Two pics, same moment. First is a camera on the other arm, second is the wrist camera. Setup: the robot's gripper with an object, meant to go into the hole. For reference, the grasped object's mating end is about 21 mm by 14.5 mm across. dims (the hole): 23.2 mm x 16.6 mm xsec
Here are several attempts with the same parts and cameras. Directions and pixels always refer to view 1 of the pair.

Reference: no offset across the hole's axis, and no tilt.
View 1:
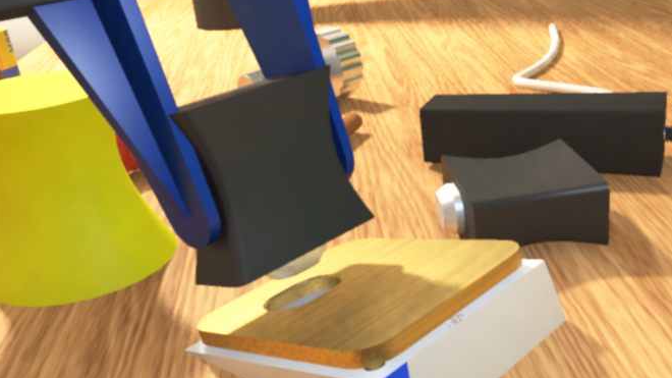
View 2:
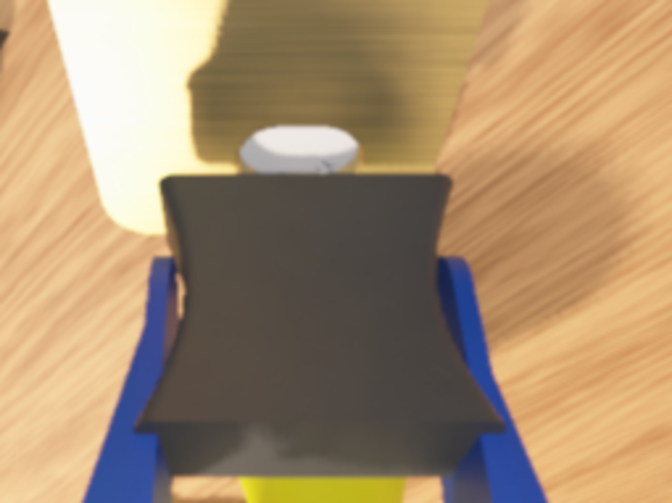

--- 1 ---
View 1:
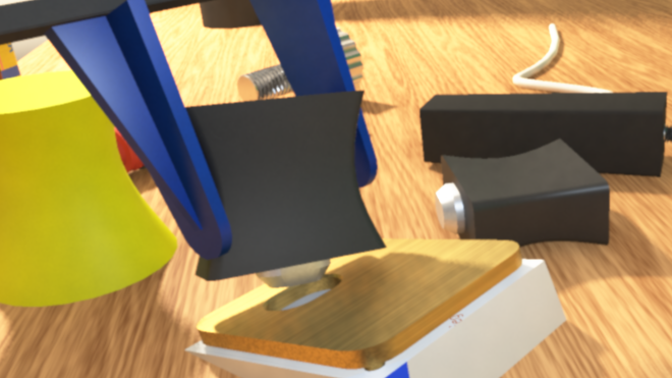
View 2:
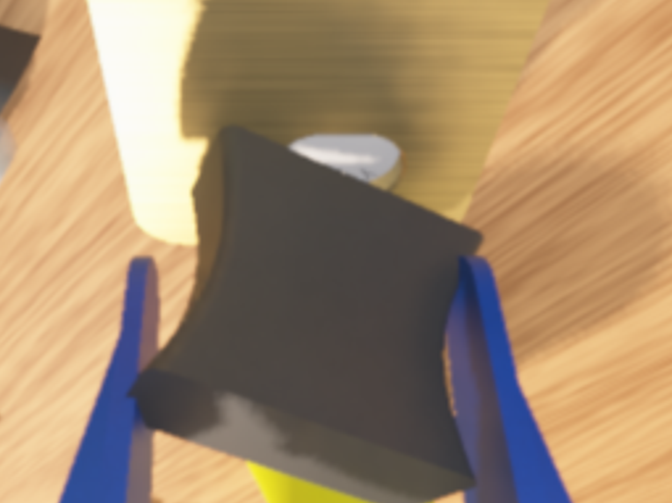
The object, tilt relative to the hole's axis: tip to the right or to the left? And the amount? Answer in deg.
9 degrees left
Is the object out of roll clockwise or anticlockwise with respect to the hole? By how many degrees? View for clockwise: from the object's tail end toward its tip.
21 degrees clockwise
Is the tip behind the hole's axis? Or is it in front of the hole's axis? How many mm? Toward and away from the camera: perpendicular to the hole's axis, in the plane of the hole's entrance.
1.9 mm behind
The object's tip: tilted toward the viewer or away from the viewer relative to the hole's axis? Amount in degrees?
8 degrees toward
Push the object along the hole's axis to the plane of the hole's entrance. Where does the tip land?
(298, 290)
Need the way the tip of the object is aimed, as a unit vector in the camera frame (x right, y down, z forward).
[0.12, 0.98, 0.14]
